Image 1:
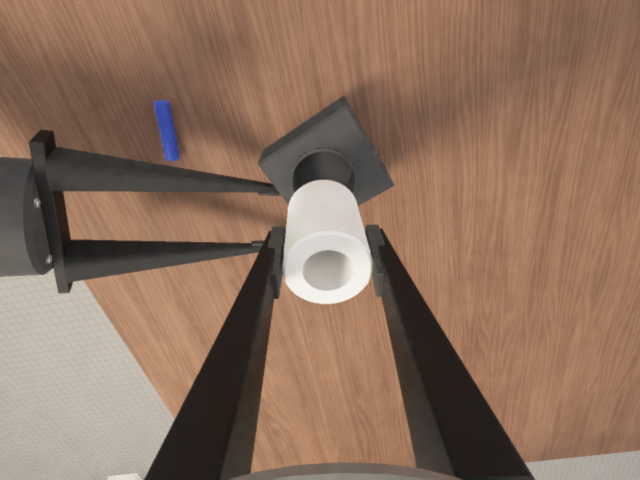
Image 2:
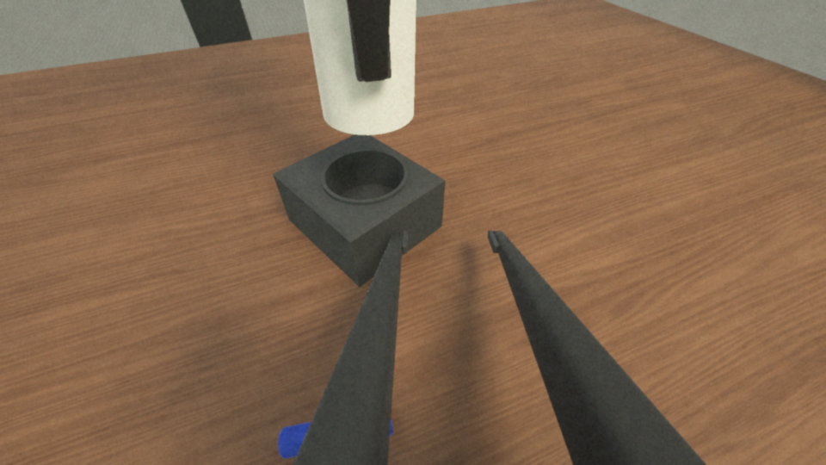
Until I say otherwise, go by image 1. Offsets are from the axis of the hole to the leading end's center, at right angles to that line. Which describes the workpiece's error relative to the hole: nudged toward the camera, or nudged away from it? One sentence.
It's nudged away from the camera.
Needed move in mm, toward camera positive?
5 mm
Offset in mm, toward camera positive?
-5 mm
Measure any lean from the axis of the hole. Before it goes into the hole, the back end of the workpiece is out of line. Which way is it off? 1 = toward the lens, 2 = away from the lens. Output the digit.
2
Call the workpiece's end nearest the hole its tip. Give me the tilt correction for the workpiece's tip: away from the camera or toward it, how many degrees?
Away from the camera, 2°
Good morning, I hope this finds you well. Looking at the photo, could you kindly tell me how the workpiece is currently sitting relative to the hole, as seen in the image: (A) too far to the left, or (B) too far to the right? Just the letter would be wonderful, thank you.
A
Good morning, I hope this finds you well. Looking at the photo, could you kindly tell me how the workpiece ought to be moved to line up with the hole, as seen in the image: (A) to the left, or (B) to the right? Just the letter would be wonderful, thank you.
B
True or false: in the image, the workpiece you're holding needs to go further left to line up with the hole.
False
